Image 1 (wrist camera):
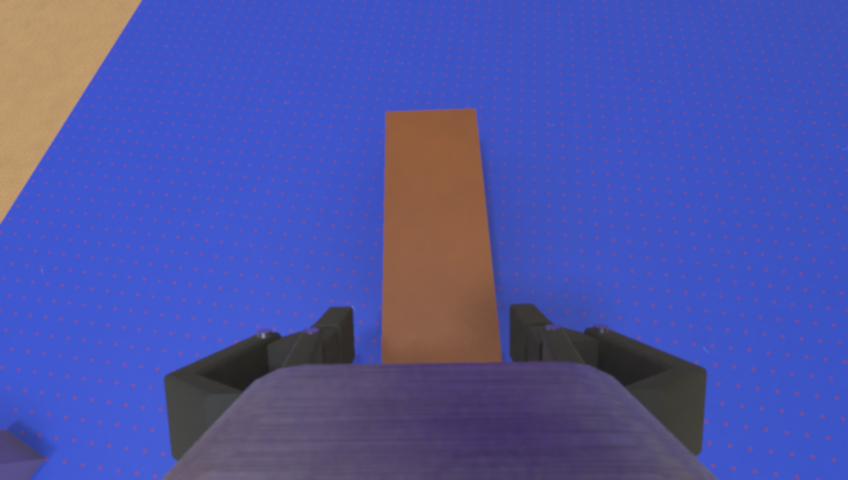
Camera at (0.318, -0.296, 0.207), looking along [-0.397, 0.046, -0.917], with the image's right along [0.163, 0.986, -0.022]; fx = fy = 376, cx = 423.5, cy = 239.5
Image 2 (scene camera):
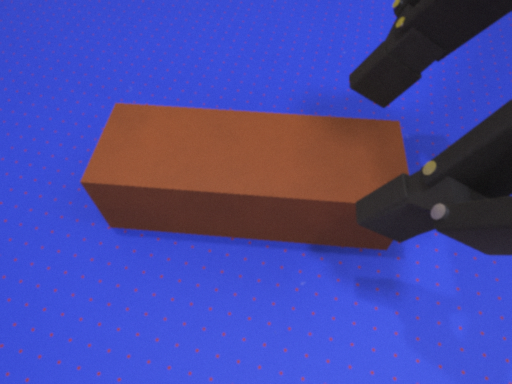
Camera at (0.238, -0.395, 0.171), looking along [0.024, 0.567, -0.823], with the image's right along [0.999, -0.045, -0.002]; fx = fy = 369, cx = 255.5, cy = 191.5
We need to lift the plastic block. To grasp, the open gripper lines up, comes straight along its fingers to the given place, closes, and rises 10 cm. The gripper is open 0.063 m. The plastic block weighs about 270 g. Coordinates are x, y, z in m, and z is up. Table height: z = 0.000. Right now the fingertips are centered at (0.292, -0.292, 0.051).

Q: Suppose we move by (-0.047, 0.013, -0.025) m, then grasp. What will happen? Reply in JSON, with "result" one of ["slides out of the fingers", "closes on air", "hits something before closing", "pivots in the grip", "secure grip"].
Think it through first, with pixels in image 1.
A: Open fingertips: (379, 245) and (500, 243)
Their height above the table: 0.026 m
Way in: clear.
The fingers overlap it by 0.022 m from their tips.
Width at the pads: 0.050 m
Once gripped, the pads press on it head-on.
Weight: about 270 g
Center of mass: (435, 241)
The pads can hold that.
Answer: {"result": "secure grip"}
